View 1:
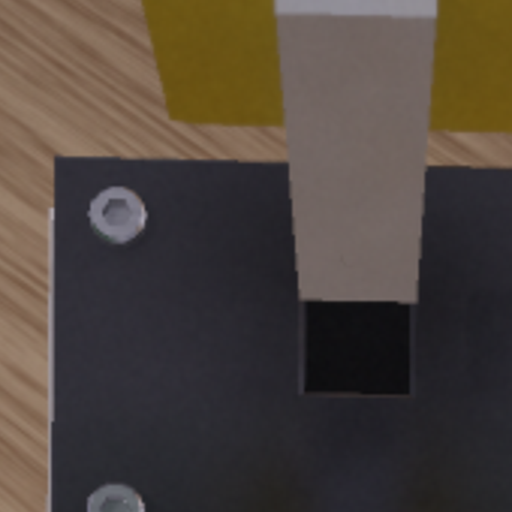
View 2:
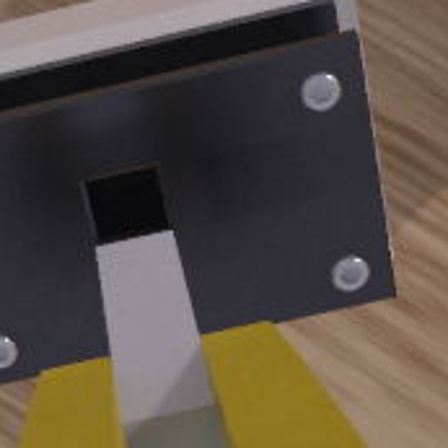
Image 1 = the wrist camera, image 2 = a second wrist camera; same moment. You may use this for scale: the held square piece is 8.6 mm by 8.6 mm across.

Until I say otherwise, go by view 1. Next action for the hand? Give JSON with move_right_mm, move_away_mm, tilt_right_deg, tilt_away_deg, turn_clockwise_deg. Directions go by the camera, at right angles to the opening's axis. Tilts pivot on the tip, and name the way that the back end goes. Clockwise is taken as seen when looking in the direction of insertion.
{"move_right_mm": 0.0, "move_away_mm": 0.0, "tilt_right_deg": 0, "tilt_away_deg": 0, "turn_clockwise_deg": 0}
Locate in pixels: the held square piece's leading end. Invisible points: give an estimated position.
(358, 243)
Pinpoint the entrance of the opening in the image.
(357, 338)
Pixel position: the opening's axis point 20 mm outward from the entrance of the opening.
(358, 227)
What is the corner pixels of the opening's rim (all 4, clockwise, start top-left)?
(304, 284), (410, 287), (410, 392), (304, 390)
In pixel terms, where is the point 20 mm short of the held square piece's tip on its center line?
(357, 97)
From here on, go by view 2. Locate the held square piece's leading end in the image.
(141, 272)
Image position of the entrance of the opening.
(127, 207)
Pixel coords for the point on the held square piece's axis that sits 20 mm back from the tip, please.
(159, 363)
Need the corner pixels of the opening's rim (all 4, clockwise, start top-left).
(84, 183), (156, 167), (170, 231), (99, 247)
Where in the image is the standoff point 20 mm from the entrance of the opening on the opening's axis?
(143, 283)
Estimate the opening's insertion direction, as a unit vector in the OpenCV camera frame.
[-0.04, -0.44, 0.90]
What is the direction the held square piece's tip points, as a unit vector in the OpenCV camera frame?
[-0.03, -0.45, 0.90]
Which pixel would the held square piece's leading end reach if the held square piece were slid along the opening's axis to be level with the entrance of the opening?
(127, 207)
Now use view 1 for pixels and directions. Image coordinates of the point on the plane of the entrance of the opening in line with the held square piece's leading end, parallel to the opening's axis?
(357, 338)
